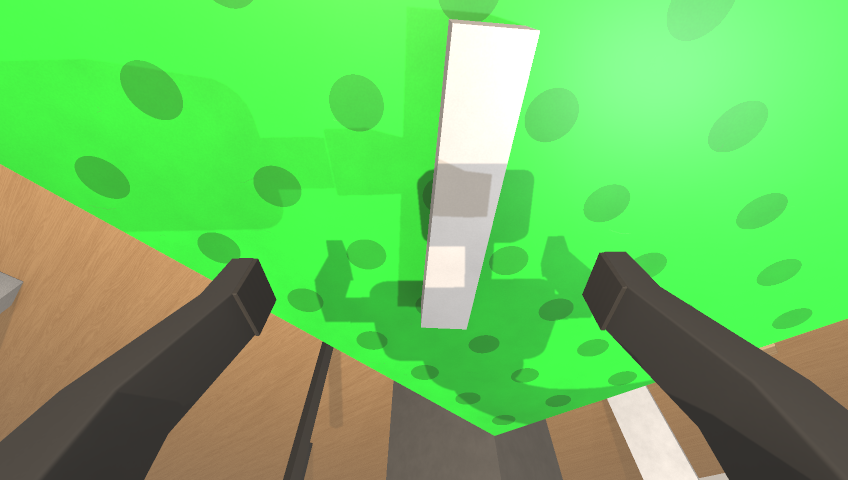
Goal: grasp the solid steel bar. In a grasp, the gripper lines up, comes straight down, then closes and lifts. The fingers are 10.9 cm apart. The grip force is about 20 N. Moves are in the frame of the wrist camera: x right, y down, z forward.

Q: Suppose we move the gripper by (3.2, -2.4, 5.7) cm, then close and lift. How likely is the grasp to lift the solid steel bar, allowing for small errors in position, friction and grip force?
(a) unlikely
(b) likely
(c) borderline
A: b

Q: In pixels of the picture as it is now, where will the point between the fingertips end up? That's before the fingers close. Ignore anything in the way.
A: (488, 217)
